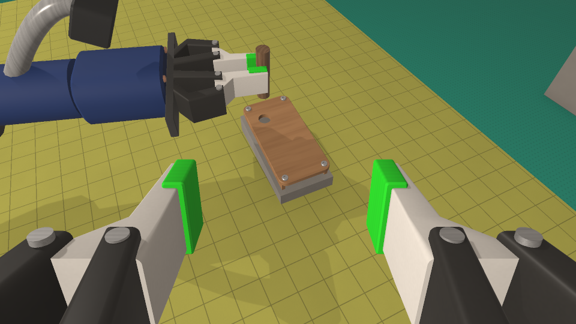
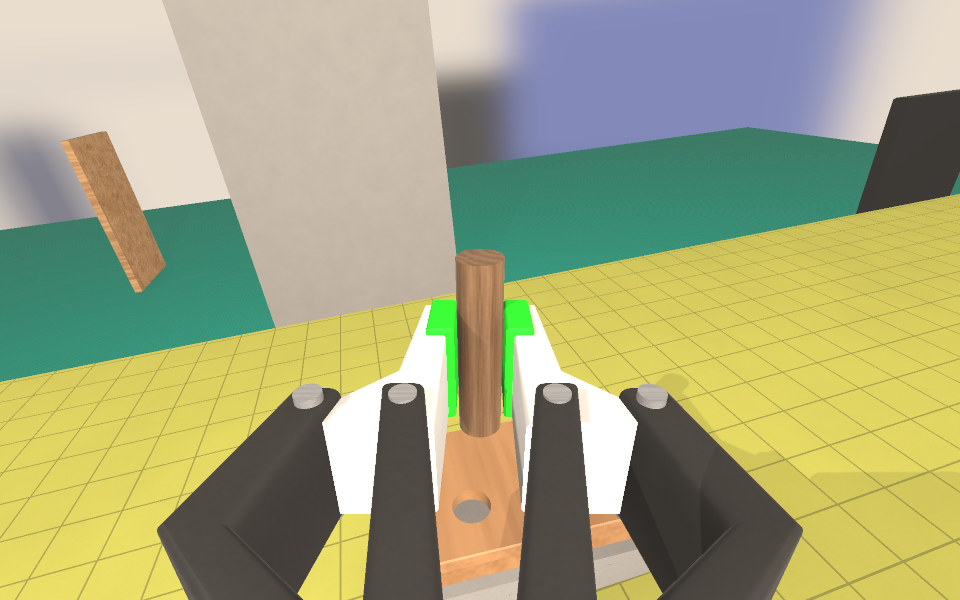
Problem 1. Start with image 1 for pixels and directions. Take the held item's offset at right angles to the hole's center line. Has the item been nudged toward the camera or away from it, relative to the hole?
Toward it
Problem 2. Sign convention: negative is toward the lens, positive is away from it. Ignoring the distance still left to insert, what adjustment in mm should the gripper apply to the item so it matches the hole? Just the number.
2.5
